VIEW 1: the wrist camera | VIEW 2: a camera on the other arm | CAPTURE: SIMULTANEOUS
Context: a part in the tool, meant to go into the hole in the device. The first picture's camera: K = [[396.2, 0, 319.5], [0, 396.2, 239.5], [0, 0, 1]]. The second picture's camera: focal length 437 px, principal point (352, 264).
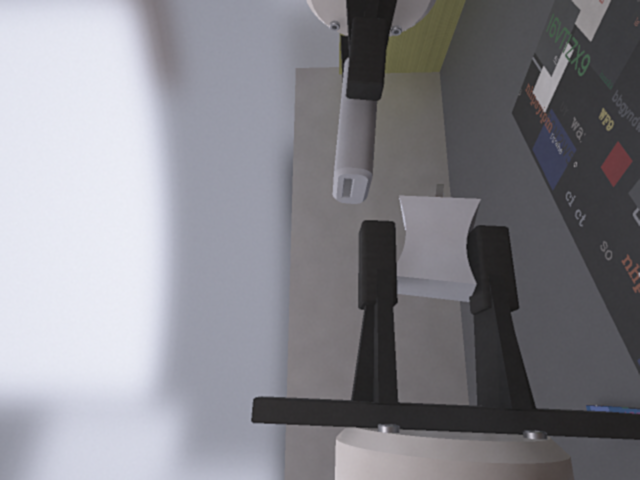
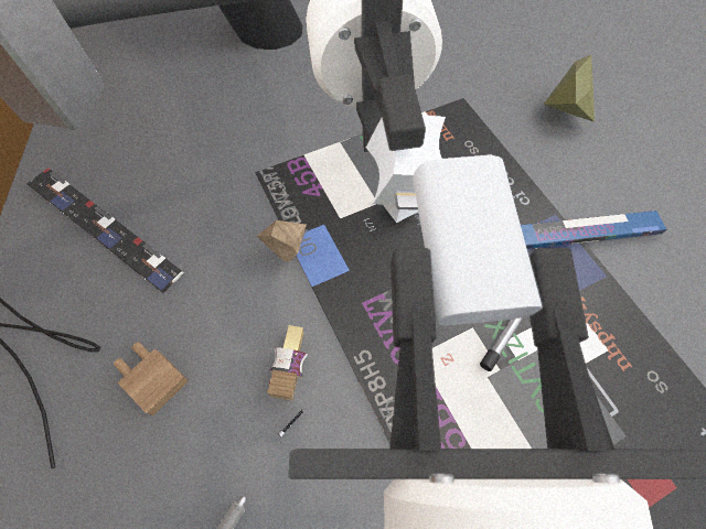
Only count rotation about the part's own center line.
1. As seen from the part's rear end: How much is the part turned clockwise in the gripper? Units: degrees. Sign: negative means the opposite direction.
-16
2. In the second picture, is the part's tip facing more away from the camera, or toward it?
toward
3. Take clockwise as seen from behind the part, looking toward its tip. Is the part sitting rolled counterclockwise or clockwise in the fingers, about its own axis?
counterclockwise
